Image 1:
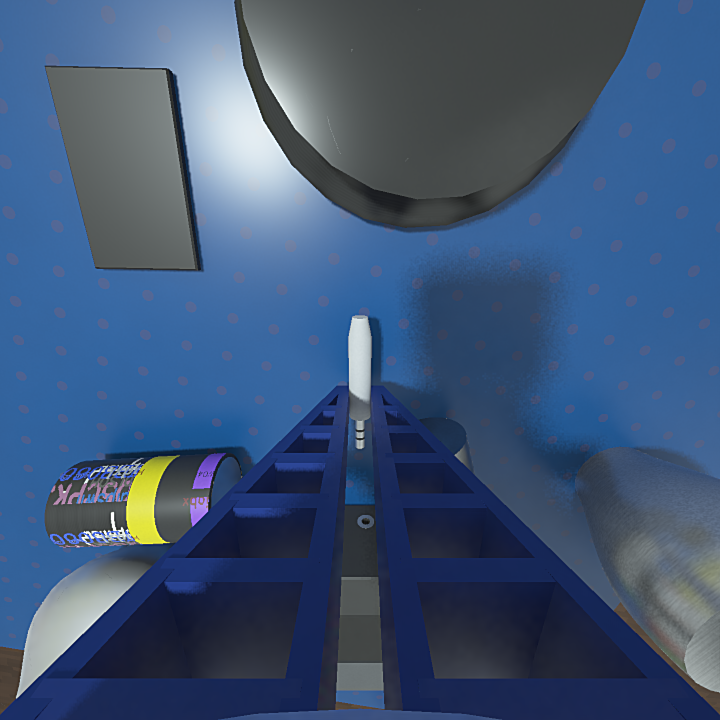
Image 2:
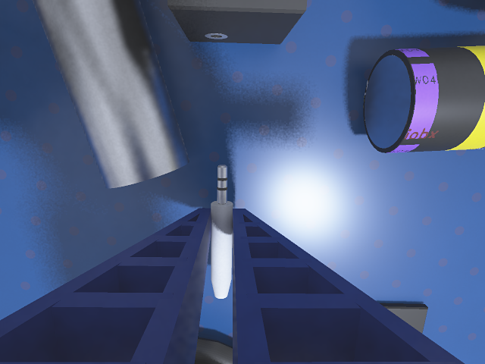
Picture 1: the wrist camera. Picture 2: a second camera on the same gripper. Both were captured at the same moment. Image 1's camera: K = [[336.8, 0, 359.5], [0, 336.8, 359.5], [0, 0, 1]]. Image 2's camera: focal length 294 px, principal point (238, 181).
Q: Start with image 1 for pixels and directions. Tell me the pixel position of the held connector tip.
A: (360, 447)

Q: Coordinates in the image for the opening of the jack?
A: (365, 521)

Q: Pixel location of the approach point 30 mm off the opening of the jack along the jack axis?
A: (366, 465)

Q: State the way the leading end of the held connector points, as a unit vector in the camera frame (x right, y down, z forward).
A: [0.00, 0.94, 0.35]

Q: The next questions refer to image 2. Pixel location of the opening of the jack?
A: (216, 36)

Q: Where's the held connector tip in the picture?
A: (222, 165)

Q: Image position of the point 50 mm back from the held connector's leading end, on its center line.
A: (221, 291)

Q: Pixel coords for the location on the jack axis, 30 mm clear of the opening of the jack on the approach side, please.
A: (215, 128)

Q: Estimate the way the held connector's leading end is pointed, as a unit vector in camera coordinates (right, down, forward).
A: [0.02, -0.97, -0.24]

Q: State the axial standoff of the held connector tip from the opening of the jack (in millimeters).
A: 43 mm

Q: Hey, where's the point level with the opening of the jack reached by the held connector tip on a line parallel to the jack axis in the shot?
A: (223, 32)

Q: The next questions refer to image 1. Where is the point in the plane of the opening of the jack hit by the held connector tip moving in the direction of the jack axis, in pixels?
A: (360, 530)

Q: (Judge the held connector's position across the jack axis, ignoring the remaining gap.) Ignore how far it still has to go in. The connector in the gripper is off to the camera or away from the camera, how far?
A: To the camera, 5 mm.

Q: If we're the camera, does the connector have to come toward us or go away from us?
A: away from us
